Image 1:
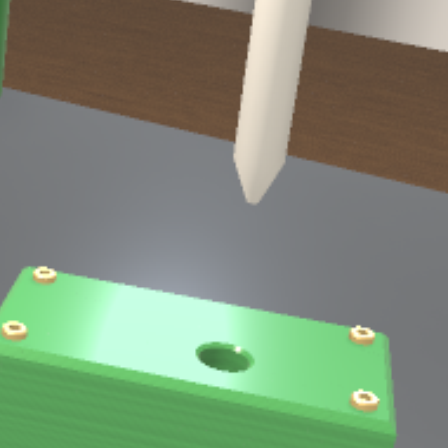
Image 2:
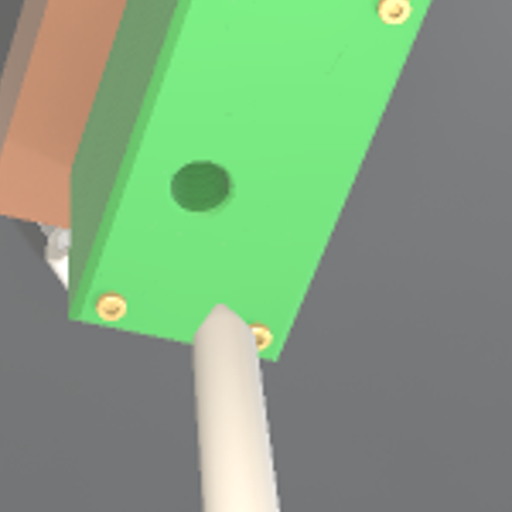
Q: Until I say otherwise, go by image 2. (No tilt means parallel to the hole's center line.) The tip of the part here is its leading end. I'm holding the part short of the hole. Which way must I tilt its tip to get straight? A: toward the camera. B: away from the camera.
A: A
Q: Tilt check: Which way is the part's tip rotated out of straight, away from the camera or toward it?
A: The tip is rotated 3° away from the camera.
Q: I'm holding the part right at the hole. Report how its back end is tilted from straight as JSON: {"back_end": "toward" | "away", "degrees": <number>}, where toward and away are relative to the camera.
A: {"back_end": "toward", "degrees": 3}
